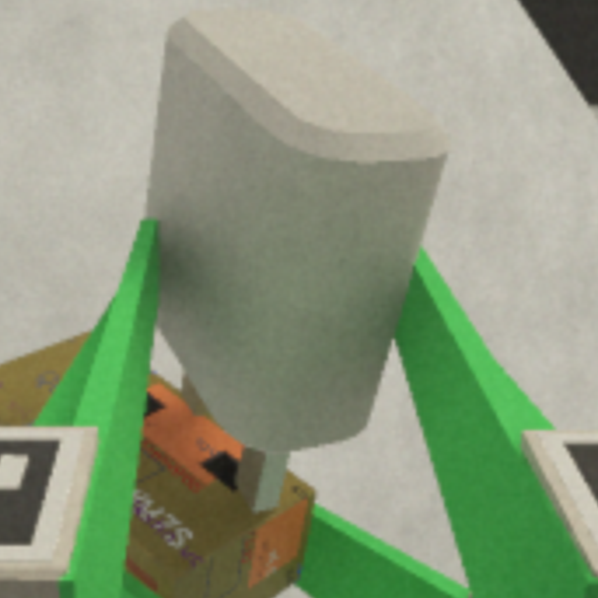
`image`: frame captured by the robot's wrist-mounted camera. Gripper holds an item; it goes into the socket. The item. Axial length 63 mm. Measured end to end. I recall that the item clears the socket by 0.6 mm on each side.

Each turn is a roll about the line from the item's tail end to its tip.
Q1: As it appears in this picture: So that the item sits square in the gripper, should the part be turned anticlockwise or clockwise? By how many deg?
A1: clockwise, 24°
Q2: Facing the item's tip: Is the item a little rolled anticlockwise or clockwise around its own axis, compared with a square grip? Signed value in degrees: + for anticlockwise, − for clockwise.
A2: -24
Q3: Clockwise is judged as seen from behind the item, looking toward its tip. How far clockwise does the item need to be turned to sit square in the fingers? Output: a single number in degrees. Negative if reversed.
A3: 24
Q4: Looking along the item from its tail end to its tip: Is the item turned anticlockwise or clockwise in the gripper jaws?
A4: anticlockwise
